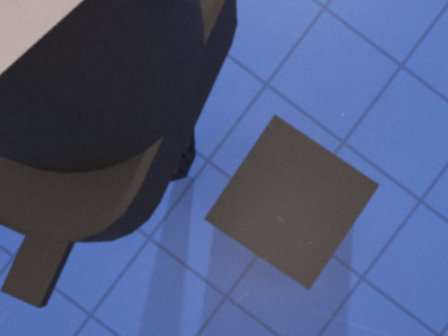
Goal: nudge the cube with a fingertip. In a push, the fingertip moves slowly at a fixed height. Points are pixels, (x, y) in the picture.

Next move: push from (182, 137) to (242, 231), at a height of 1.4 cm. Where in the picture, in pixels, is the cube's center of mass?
(287, 206)

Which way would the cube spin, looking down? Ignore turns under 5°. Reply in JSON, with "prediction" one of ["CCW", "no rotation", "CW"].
{"prediction": "CCW"}
